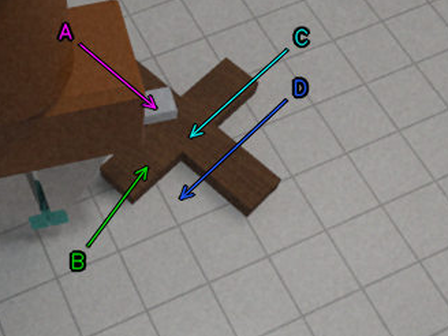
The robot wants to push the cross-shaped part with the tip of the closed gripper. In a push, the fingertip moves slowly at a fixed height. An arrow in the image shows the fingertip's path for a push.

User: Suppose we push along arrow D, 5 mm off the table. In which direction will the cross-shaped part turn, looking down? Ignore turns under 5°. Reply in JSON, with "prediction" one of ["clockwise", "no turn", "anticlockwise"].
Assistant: {"prediction": "clockwise"}
